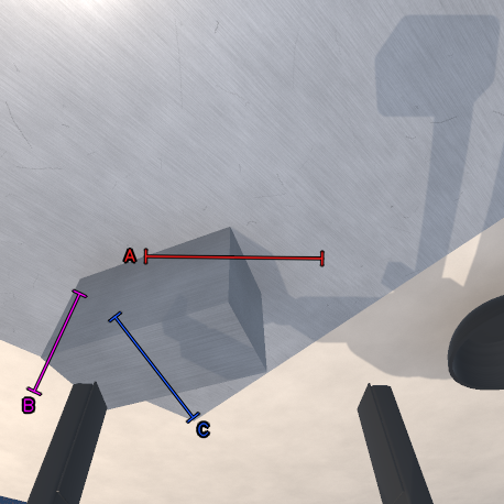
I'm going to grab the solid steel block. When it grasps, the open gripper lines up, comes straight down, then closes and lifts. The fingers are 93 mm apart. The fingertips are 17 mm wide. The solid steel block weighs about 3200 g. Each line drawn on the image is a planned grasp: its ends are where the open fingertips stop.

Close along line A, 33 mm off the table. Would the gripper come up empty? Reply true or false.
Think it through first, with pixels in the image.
Open fingertips: [145, 256] and [322, 258]
Way in: clear.
The fingers overlap it by 34 mm from their tips.
They meet a corner or a slope.
That's too steep for friction to hold.
Answer: true
